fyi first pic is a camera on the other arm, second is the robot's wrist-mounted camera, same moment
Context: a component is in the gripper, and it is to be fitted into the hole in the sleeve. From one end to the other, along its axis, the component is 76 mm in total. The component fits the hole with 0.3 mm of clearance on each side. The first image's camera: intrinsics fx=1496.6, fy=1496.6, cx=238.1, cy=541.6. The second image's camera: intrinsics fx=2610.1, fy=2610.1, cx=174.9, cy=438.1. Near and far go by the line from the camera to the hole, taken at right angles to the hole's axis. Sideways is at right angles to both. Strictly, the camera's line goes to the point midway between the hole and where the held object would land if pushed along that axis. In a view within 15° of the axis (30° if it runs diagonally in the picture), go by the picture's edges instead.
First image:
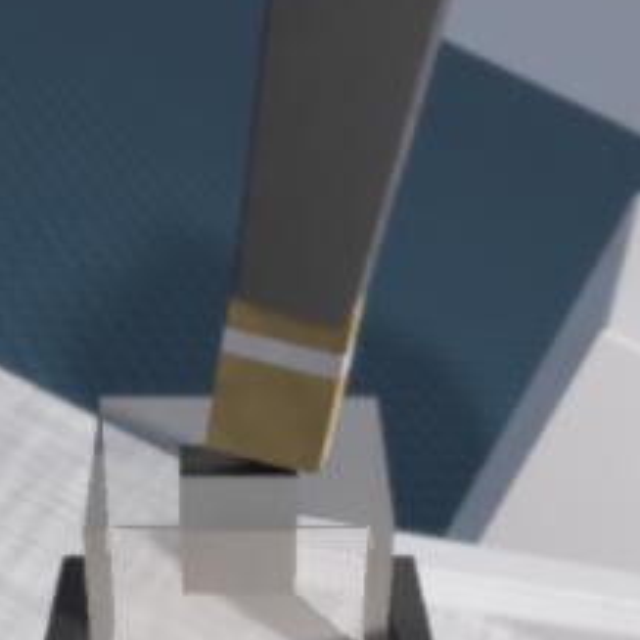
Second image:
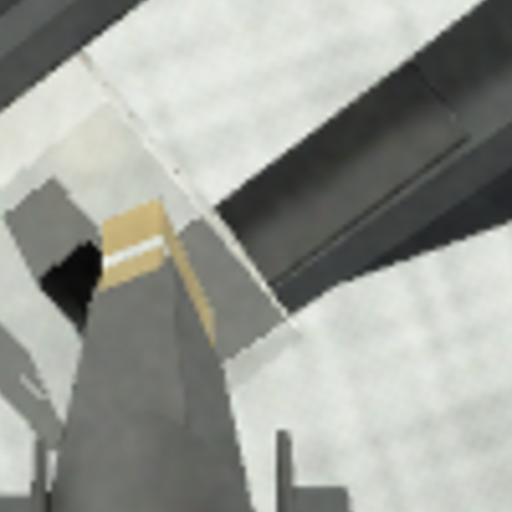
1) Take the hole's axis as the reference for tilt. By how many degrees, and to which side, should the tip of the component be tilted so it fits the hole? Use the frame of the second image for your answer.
10.2° to the left
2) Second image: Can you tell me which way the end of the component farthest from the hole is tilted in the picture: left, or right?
Left
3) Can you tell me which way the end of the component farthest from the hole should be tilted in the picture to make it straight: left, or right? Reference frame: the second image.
Right
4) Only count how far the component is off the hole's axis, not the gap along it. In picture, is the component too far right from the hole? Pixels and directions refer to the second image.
Yes
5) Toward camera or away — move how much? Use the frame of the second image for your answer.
2.7 mm away from the camera.
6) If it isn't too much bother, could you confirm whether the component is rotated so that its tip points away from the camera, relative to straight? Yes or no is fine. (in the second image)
Yes
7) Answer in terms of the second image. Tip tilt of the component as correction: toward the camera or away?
As correction, the tip should be tilted 8.7° toward the camera.
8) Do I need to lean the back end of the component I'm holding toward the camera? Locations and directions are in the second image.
No.
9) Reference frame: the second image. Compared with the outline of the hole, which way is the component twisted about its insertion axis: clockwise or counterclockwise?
It's twisted clockwise.
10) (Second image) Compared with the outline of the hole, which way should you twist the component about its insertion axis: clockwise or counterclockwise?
Twist it counterclockwise.
